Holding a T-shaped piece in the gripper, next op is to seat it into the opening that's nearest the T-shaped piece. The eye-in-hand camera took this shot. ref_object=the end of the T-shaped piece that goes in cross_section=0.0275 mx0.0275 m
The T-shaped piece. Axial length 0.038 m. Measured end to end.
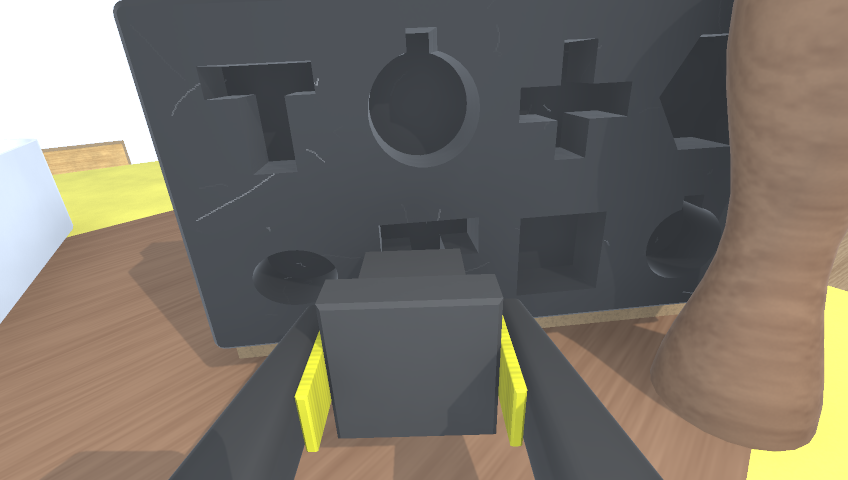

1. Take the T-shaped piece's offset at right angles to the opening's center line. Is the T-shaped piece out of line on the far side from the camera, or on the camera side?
On the far side from the camera, 5 mm.
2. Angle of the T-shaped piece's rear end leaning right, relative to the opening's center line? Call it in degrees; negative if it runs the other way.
-5.6
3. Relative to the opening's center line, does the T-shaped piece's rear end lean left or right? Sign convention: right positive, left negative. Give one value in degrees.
-5.6
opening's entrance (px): (431, 266)
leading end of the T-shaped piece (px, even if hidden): (414, 288)
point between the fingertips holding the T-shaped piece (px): (414, 322)
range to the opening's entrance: 12.4 cm
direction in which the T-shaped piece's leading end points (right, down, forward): [0.00, -0.40, 0.91]
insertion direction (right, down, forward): [-0.10, -0.39, 0.92]
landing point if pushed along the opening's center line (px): (414, 285)
